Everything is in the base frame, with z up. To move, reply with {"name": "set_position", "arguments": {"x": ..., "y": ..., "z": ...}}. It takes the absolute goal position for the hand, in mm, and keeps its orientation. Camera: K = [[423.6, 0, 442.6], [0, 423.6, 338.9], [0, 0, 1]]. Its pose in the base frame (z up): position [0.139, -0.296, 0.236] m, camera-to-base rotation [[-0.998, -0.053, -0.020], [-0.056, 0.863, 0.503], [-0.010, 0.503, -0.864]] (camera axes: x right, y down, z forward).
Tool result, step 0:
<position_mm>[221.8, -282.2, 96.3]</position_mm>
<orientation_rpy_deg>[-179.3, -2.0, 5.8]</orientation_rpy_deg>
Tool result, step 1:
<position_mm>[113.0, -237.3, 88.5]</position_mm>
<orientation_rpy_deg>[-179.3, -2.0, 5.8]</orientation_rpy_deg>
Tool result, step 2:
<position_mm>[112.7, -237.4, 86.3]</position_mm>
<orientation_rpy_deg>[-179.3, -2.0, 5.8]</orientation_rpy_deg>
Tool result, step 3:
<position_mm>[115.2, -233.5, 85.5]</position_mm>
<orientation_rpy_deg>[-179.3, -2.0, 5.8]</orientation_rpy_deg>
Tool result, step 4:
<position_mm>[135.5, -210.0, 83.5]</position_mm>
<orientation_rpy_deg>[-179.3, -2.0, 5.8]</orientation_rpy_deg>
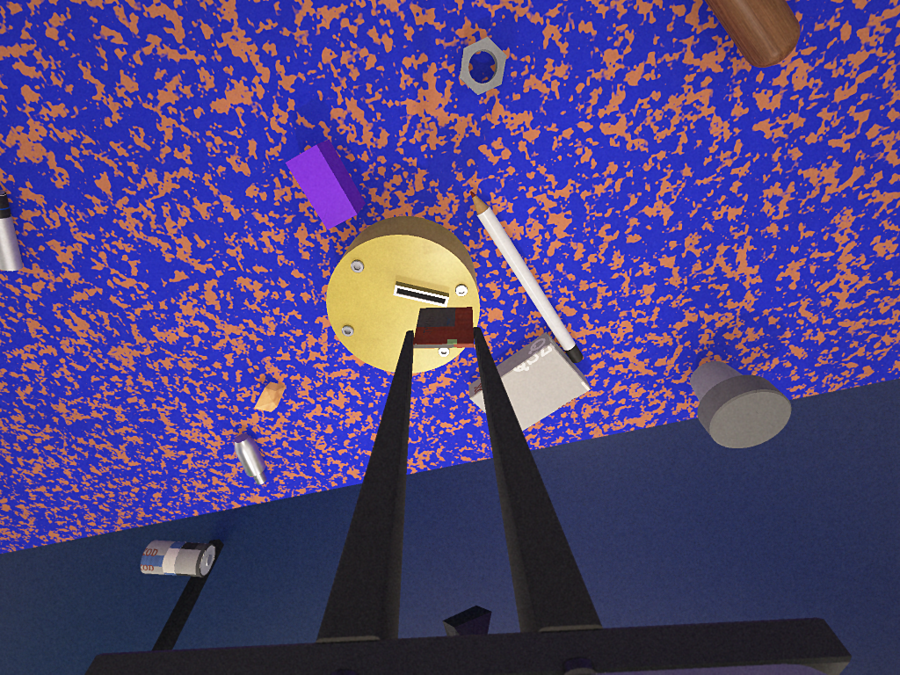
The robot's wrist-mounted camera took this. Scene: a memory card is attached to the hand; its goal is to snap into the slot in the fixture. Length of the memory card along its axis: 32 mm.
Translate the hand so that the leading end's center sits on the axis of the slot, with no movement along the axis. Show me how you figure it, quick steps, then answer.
Now at [135.5, -210.0, 83.5]
Move by [12.5, 3.6, 0.0]
x: 135.5 + 12.5 = 148.0
y: -210.0 + 3.6 = -206.4
z: 83.5 + 0.0 = 83.5
Answer: {"name": "set_position", "arguments": {"x": 148.0, "y": -206.4, "z": 83.5}}

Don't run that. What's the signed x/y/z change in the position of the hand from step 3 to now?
[20.3, 23.5, -2.0]

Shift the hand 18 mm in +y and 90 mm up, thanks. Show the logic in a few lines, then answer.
Now at [135.5, -210.0, 83.5]
Move by [0.0, 18.0, 90.0]
x: 135.5 + 0.0 = 135.5
y: -210.0 + 18.0 = -192.0
z: 83.5 + 90.0 = 173.5
Answer: {"name": "set_position", "arguments": {"x": 135.5, "y": -192.0, "z": 173.5}}
